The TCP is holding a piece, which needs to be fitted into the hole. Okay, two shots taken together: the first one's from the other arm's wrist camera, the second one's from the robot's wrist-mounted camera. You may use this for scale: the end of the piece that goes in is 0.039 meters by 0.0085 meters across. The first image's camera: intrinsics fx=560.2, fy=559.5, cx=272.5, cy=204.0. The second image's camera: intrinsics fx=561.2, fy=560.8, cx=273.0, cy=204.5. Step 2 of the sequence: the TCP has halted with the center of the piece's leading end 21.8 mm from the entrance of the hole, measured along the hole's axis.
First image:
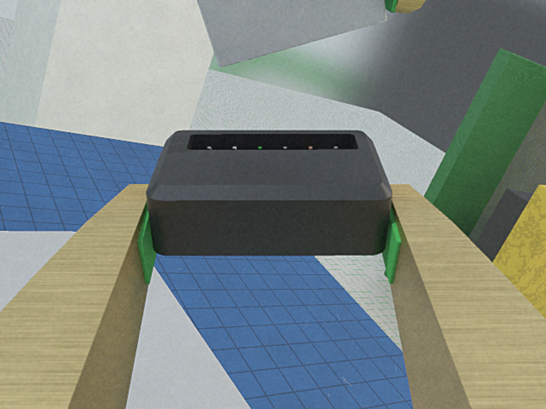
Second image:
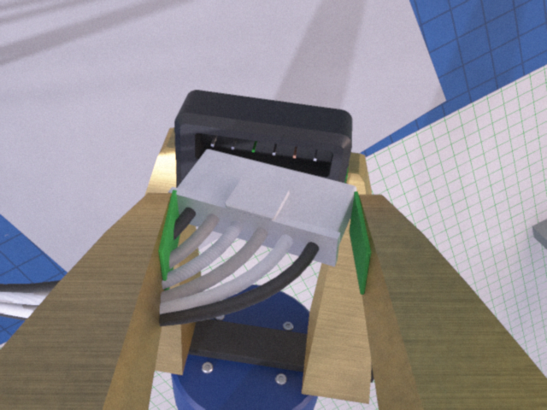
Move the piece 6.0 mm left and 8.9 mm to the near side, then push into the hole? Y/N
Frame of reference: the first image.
No. Tilt the piece's tail end 14° right and 7° to the far side, pivoting on its leading end. Roll it 4° clockwise, as seen from its tail end. Then make that move, and guide it straight in.
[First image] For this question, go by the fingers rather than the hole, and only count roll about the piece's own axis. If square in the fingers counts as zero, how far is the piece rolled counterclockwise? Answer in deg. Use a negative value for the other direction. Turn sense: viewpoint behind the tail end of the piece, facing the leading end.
+1
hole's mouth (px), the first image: [272, 141]
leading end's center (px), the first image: [300, 38]
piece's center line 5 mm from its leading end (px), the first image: [295, 17]
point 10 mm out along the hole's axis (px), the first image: [272, 101]
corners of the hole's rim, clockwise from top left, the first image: [190, 134], [354, 133], [359, 149], [185, 149]
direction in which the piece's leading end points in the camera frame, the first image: [0.25, 0.78, 0.58]
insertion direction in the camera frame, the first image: [0.00, 0.86, 0.51]
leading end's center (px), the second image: [278, 179]
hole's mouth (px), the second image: [262, 155]
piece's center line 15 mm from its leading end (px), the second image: [255, 219]
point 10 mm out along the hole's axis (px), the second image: [257, 175]
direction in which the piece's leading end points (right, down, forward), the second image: [0.37, -0.65, 0.67]
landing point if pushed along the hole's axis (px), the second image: [287, 132]
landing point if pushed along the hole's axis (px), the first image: [297, 127]
